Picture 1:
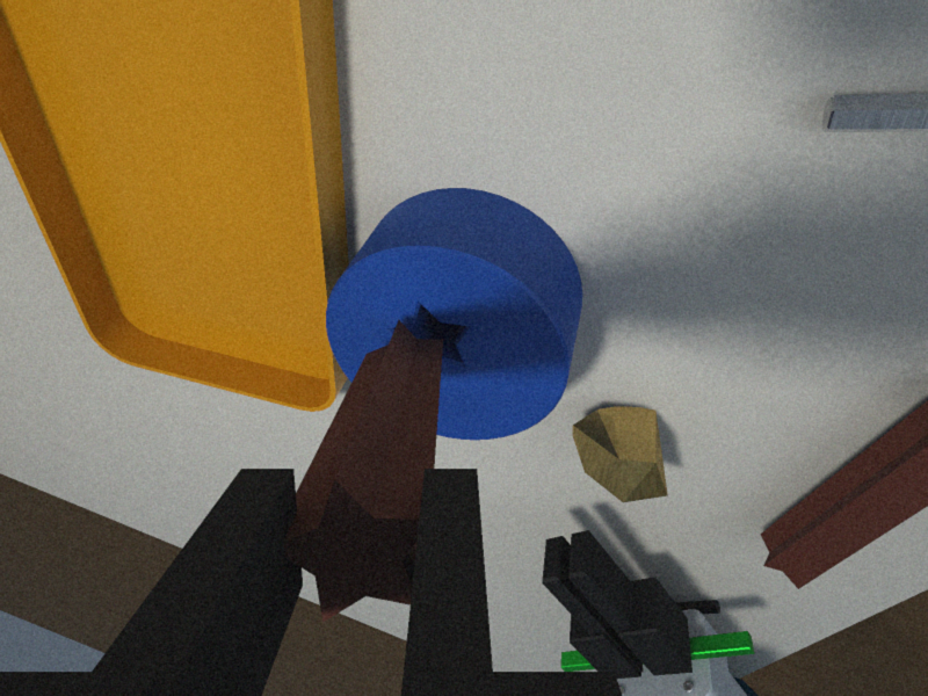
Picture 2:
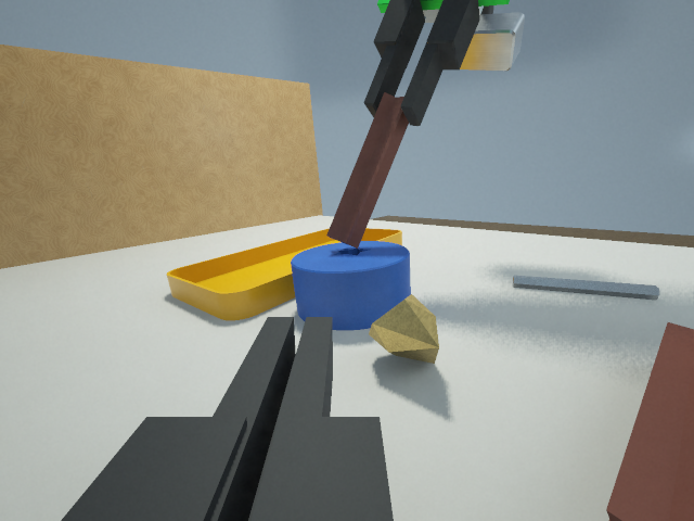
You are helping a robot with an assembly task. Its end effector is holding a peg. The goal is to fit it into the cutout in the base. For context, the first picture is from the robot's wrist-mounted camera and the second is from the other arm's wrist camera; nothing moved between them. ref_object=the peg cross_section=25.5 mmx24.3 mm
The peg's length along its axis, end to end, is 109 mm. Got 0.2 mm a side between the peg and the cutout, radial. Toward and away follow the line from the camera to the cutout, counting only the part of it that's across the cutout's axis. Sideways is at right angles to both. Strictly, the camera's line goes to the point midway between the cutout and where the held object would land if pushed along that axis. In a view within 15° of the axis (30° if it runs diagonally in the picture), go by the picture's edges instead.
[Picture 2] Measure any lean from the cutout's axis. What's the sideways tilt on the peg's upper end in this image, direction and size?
Right, 27.1°

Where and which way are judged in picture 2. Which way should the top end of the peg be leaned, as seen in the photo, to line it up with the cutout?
Left

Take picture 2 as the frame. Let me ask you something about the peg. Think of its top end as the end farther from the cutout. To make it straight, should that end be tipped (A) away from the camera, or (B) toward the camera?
B

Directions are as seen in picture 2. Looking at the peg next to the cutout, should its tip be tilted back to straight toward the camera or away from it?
Its tip should be tilted back away from the camera.

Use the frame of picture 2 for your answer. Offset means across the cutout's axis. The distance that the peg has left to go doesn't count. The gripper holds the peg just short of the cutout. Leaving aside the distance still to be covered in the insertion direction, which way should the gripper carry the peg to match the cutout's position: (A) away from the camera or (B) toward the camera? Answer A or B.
B

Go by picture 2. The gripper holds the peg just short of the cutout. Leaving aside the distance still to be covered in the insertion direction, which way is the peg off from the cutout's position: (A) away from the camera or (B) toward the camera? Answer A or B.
A

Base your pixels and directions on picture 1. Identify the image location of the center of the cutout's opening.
(431, 339)

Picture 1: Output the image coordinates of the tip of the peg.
(407, 358)

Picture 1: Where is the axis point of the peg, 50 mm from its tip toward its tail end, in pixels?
(392, 415)

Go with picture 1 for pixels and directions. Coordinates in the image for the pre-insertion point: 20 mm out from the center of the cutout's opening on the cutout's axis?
(412, 380)

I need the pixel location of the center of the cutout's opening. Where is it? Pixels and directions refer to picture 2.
(351, 250)

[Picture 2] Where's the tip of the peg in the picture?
(341, 241)

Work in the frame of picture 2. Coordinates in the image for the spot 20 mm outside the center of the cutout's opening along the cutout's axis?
(348, 224)

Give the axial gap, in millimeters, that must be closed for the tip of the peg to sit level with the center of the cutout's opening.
7.4 mm

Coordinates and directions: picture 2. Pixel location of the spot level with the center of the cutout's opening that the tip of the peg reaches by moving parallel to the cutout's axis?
(341, 251)

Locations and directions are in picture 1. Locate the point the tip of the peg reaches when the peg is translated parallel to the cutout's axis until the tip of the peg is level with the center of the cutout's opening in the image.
(414, 344)

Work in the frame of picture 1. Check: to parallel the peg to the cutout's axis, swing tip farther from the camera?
no

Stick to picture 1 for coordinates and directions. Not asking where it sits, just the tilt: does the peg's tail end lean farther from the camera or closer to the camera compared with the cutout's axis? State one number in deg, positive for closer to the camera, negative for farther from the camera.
29.9

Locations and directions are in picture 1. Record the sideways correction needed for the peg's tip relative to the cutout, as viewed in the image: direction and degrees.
Right, 3.7°

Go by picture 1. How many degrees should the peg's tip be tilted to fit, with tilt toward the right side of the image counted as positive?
3.7°
